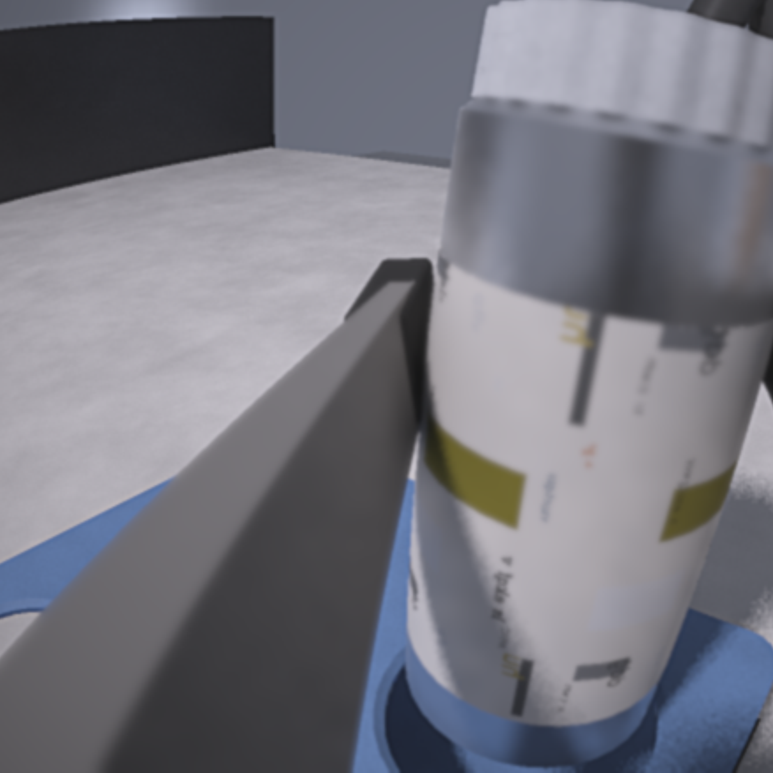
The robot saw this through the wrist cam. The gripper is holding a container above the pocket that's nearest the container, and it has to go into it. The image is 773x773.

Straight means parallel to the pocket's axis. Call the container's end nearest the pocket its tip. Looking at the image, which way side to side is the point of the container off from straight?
Left
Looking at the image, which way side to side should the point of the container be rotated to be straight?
Right
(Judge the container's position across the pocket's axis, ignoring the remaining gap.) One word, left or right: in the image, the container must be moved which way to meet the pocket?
left
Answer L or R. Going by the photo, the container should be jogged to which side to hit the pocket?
L
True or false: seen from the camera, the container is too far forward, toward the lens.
False
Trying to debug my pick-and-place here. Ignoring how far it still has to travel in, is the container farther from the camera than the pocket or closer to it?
Farther
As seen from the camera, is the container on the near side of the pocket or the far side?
far
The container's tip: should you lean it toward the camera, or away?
away
